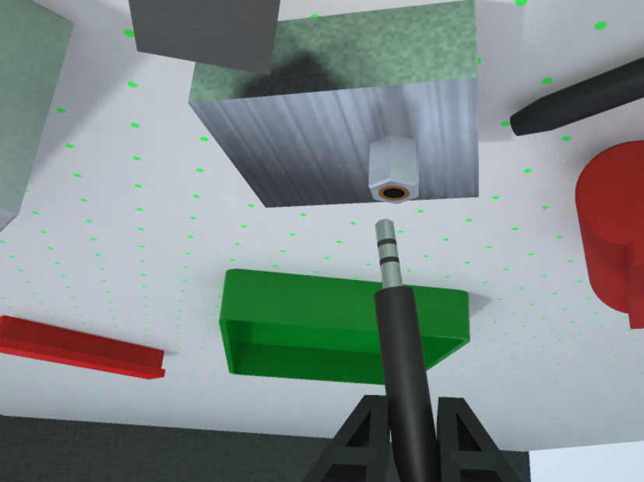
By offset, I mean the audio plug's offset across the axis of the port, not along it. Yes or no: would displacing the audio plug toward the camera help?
Yes
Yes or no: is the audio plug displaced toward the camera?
No
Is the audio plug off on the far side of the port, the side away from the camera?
Yes
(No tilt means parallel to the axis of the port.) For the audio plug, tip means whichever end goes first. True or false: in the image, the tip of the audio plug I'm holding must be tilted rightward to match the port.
True
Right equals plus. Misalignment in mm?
-1.7 mm
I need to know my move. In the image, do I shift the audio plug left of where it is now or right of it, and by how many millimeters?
Right of it, 1.7 mm
